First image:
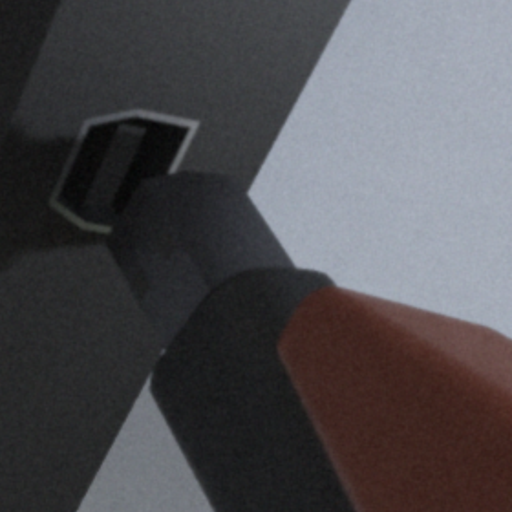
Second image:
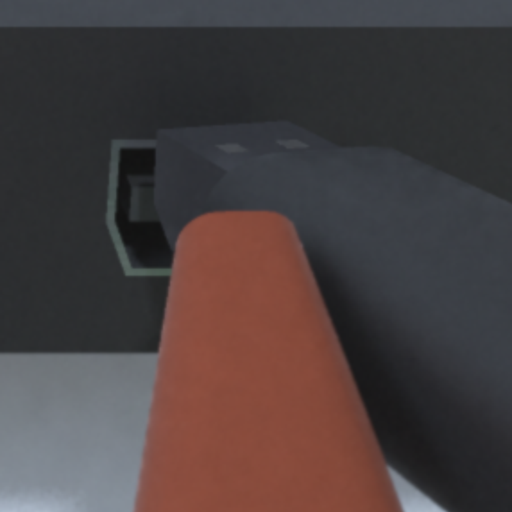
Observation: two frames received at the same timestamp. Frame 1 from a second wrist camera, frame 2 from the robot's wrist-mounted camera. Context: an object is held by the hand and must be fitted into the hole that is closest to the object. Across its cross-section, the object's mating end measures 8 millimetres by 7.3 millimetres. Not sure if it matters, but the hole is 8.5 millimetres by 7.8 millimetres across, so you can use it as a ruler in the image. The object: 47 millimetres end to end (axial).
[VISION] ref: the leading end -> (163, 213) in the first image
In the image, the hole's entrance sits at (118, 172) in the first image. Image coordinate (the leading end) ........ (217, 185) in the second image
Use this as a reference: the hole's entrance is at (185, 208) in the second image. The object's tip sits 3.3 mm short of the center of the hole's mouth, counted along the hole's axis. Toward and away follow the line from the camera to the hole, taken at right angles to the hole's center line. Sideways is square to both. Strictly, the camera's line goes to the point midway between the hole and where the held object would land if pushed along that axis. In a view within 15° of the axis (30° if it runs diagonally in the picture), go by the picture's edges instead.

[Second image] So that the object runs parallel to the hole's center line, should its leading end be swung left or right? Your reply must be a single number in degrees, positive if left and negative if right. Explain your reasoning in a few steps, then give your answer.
Leading end at (217, 185)
20 mm back along its center line: (383, 287)
If it were straight, that would be at (303, 322)
The difference has a component of 87.8 px right
At about 21.37 px/mm, that's 87.8 / 21.37 = 4.1 mm
Its back end leans asin(4.1 / 20) = 12° that way, so its leading end points left
Answer: -12

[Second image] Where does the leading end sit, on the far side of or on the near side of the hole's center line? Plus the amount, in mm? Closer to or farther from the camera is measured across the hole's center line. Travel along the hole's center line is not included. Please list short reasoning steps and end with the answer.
The second image: leading end at (217, 185), hole at (185, 208)
The first image: leading end at (163, 213), hole at (118, 172)
Let g be the gap along the axis, d the offset away from the second image's camera, and s the offset to the right in the second image
s ≈ 2.3 mm
In the second image it looks -0.3 mm out along the axis: 0.39 g + 0.92 d - 0.02 s = -0.3
In the first image it looks 4.3 mm out along the axis: 0.62 g - 0.35 d + 0.7 s = 4.3
Solving: g = 3.4 mm, d = -1.7 mm
Answer: 1.7 mm to the near side

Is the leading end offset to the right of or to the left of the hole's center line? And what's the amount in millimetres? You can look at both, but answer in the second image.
2.3 mm right
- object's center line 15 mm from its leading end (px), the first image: (256, 367)
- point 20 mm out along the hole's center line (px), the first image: (250, 328)
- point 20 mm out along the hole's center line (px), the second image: (260, 344)
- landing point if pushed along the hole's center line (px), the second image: (206, 166)
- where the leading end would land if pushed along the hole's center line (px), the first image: (144, 190)

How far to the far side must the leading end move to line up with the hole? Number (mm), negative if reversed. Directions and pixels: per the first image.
-2.8

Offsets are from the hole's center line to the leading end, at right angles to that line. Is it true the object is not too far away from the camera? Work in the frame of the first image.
No

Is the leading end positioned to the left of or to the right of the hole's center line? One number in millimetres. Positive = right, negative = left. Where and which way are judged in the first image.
0.5
